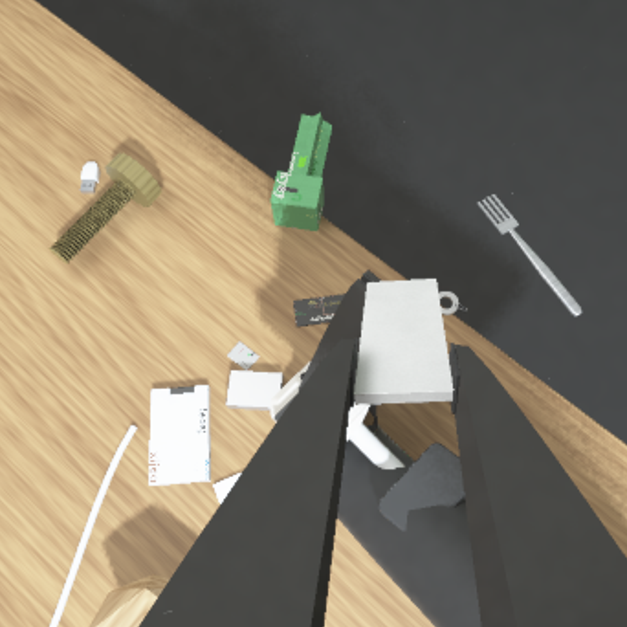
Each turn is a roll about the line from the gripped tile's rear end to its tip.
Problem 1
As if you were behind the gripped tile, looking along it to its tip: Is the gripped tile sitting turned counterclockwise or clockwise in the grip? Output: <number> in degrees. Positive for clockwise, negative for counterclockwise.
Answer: -6.6

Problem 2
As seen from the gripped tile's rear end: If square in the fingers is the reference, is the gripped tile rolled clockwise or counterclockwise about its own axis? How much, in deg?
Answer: counterclockwise, 6.6 degrees
